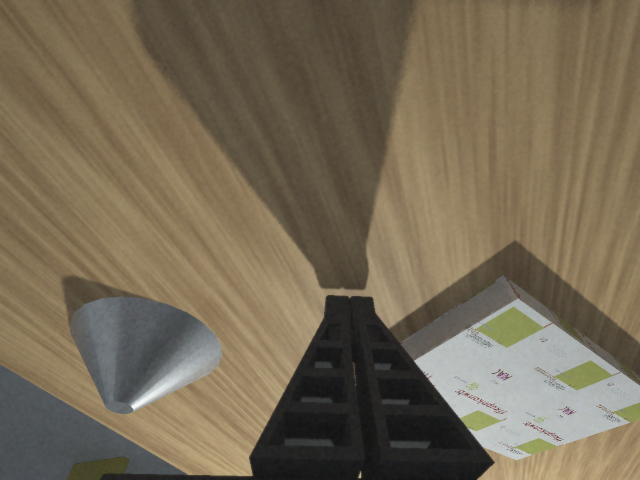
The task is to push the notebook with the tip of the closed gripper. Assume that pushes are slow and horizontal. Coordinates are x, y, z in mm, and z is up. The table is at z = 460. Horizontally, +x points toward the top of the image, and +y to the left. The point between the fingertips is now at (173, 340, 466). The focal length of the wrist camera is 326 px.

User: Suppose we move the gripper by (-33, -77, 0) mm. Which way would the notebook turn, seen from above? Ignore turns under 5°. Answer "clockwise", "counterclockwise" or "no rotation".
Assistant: clockwise
